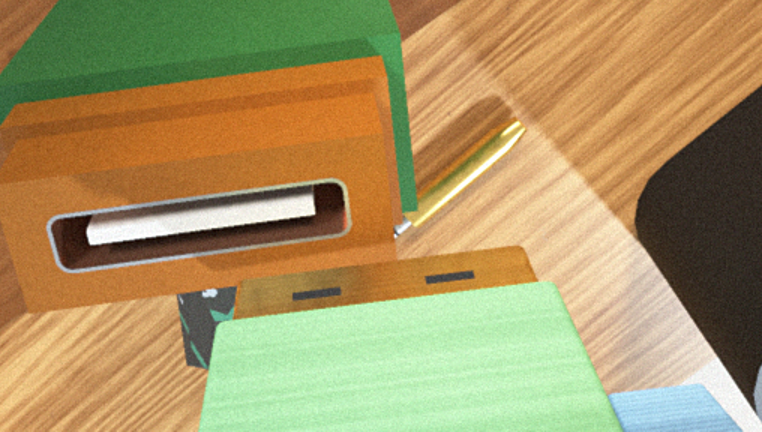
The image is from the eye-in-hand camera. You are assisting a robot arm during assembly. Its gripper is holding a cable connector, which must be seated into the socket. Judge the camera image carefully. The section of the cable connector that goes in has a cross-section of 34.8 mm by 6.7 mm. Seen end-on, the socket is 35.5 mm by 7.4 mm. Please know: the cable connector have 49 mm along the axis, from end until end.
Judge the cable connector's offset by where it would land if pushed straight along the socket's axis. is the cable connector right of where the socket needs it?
yes
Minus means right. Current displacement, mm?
-22.0 mm
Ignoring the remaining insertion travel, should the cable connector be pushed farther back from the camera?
No.
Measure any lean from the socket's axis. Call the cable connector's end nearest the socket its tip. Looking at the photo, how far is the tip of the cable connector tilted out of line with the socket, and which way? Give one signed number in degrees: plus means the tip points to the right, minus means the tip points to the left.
2°
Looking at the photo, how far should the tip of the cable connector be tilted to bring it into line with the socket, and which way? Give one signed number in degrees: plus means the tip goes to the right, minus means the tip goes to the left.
-2°
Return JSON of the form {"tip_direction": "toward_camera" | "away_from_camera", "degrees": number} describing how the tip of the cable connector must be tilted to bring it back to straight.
{"tip_direction": "toward_camera", "degrees": 3}
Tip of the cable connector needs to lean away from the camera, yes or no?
No
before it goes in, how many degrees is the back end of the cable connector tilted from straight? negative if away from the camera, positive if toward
+3°
